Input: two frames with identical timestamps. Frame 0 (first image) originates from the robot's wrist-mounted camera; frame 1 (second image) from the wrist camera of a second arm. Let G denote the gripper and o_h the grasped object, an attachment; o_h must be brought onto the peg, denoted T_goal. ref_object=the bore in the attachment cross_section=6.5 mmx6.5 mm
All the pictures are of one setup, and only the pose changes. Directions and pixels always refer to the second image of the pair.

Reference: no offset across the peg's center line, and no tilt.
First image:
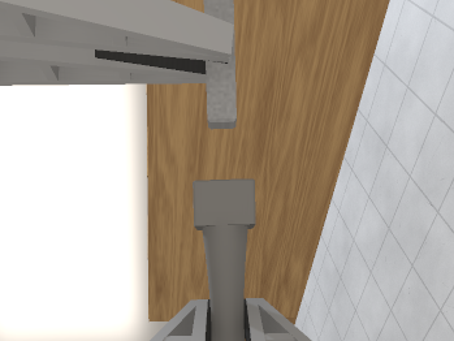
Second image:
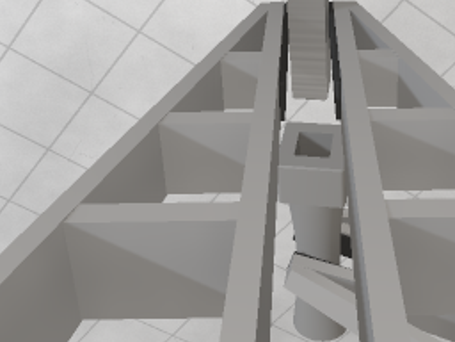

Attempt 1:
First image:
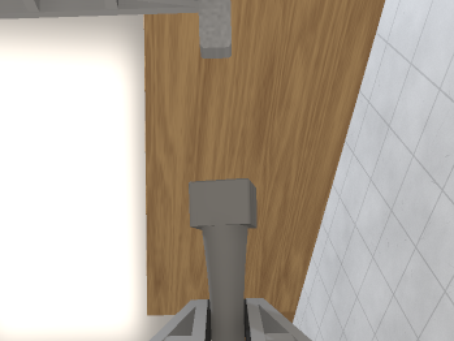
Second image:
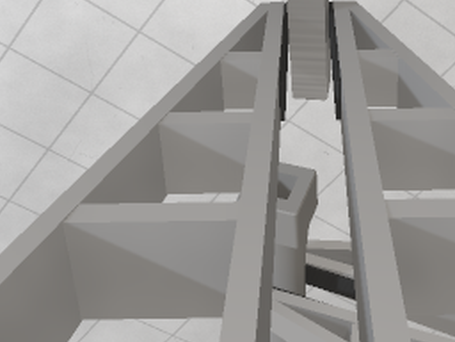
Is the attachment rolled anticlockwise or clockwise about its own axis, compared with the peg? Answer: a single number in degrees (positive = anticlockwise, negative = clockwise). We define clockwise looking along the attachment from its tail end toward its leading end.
11
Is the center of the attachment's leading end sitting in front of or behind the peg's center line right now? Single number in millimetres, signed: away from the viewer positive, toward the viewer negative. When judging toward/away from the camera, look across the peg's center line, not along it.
2.2
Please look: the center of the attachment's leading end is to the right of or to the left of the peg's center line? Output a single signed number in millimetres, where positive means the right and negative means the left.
-7.4

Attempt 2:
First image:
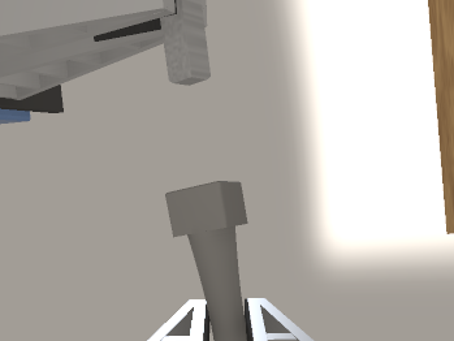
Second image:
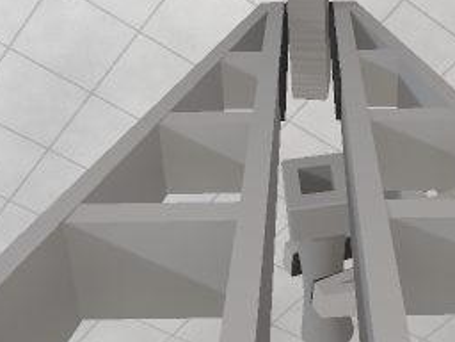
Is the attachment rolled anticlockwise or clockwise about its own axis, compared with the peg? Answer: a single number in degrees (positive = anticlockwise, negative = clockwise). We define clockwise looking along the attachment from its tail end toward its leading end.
-14
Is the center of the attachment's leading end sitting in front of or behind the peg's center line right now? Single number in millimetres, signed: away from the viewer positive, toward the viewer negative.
-0.1
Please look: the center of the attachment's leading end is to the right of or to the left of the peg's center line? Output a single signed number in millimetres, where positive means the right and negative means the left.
0.2

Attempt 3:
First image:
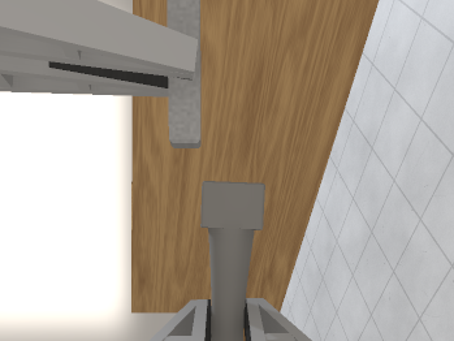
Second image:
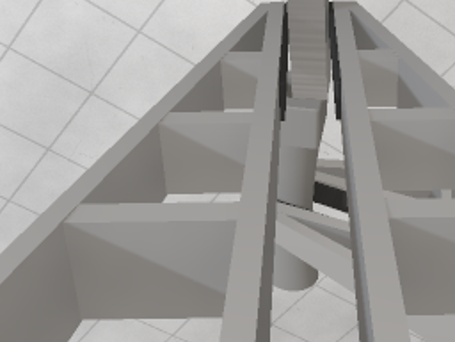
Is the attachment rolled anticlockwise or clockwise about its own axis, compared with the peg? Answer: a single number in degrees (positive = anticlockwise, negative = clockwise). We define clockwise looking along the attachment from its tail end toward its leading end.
1
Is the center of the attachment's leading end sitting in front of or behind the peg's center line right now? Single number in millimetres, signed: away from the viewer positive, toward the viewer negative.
10.4
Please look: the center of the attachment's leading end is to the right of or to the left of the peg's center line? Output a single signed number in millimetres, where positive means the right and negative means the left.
-3.6

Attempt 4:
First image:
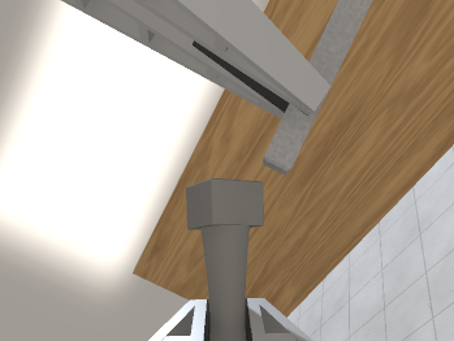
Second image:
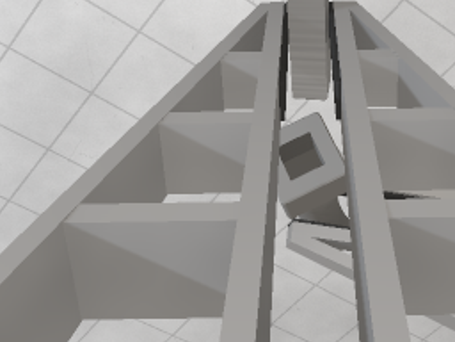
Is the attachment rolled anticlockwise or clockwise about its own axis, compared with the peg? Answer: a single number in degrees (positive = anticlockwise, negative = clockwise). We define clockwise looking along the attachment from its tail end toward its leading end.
-30
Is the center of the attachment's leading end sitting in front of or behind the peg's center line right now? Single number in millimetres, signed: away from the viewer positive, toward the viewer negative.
-8.0
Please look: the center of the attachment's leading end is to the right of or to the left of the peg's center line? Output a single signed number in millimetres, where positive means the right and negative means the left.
-2.5
